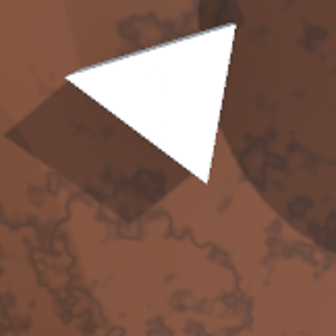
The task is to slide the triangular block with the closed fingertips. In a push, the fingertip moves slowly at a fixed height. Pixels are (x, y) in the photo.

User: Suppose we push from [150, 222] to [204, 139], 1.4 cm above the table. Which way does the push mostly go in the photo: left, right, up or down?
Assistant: up

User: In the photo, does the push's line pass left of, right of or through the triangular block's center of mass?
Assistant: Right of it

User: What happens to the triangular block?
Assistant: It slides, and turns counterclockwise by about 40° (seen from above).
